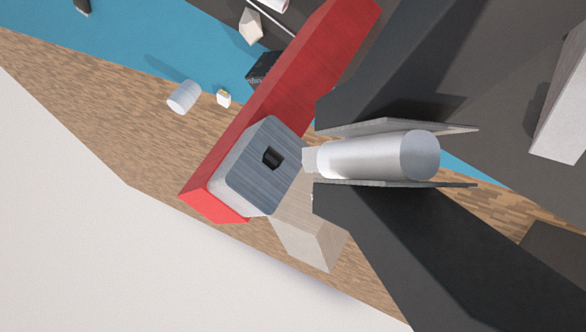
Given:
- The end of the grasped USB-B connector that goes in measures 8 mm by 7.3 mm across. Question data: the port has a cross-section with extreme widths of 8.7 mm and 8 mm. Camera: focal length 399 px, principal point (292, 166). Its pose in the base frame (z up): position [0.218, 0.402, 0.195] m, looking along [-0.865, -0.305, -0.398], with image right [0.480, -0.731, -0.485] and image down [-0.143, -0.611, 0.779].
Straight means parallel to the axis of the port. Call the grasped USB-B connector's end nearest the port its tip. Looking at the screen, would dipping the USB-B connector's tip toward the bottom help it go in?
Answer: Yes
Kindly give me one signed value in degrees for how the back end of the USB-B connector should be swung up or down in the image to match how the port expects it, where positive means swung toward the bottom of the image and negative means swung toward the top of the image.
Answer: -6°
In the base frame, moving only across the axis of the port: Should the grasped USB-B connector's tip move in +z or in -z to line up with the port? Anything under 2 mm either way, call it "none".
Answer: -z
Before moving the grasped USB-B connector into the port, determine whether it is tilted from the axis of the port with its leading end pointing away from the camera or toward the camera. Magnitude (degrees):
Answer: away, 8 degrees
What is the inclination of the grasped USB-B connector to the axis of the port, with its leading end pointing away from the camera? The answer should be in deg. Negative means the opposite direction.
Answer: 8
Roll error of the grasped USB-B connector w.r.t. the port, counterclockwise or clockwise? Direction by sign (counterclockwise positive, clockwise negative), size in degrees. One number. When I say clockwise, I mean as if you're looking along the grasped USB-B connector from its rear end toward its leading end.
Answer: 36
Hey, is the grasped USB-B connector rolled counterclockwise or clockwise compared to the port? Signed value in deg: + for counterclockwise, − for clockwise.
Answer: 36
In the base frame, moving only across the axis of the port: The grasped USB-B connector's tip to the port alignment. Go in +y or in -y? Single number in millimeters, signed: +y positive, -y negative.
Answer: -2
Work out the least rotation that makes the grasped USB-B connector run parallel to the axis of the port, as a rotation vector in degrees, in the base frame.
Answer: [0, 10, 0]
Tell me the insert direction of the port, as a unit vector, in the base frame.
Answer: [-1.00, 0.00, 0.00]
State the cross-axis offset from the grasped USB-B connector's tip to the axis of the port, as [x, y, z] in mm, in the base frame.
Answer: [0.0, -1.6, -11.0]
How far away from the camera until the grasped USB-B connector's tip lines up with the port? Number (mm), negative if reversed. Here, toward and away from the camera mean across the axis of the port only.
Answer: 10
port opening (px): (272, 159)
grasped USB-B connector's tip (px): (313, 160)
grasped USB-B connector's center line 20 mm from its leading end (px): (347, 158)
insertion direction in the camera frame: [-0.48, 0.14, 0.87]
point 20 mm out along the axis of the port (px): (296, 150)
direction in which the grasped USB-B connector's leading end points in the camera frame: [-0.39, 0.01, 0.92]
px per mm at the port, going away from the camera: 2.2
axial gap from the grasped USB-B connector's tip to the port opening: 44 mm
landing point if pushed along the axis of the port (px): (255, 177)
